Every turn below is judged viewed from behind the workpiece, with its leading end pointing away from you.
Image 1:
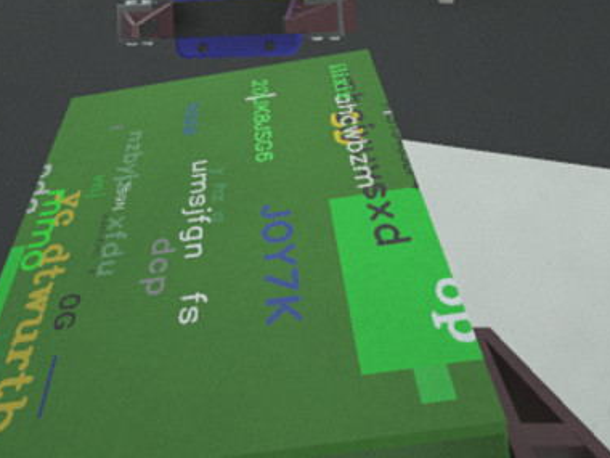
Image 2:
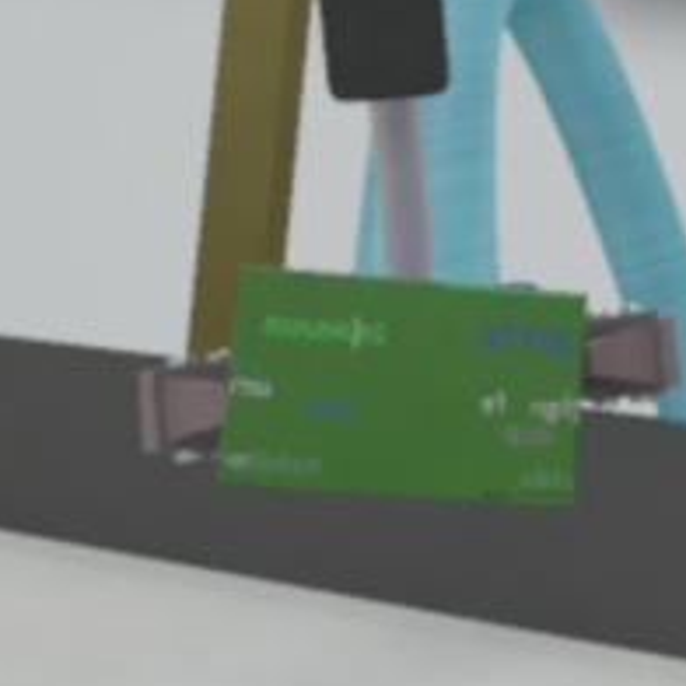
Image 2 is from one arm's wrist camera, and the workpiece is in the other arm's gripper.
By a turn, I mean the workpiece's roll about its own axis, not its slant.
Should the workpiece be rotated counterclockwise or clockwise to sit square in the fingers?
Clockwise

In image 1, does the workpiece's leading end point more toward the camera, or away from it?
Away

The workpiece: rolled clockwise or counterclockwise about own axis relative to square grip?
Counterclockwise

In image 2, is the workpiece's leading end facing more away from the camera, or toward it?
Toward
